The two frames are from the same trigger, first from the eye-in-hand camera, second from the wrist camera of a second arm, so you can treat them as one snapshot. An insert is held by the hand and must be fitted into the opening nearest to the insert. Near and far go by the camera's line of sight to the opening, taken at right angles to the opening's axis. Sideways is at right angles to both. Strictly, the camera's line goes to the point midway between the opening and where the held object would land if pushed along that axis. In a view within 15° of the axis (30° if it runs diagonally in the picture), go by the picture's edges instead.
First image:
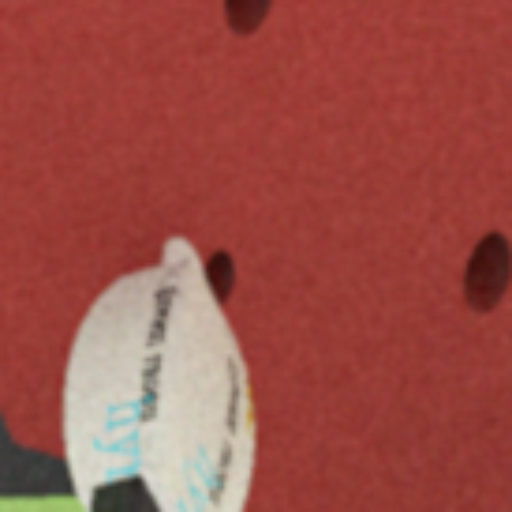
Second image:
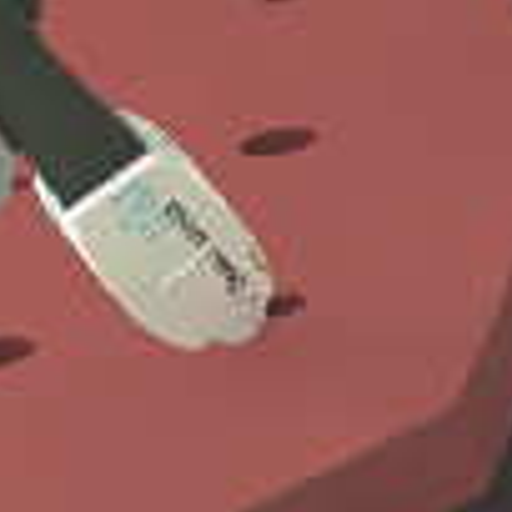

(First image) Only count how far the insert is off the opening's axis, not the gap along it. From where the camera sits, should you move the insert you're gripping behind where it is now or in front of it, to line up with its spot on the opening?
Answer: Behind
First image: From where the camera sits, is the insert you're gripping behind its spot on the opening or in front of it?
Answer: In front
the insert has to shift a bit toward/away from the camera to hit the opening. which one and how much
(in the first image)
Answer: away, 3.4 mm
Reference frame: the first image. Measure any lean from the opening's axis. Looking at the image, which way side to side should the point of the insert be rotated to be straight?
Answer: Left
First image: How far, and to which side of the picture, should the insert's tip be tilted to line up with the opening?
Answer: 17° to the left
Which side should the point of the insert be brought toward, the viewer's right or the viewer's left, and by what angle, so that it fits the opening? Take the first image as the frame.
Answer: The viewer's left, 17°
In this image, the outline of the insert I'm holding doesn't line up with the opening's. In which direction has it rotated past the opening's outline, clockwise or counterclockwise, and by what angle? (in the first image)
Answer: Counterclockwise, 29°.
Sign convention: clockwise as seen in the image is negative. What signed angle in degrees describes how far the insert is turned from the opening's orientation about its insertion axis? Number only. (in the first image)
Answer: 29
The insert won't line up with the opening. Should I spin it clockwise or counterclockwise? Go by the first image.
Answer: Spin it 29° clockwise.
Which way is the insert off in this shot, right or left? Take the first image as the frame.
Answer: It's off to the left.
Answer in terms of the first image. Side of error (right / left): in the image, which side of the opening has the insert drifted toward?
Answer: Left
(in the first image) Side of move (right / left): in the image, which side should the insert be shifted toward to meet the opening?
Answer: Right
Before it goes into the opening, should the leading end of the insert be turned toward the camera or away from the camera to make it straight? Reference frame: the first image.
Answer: toward
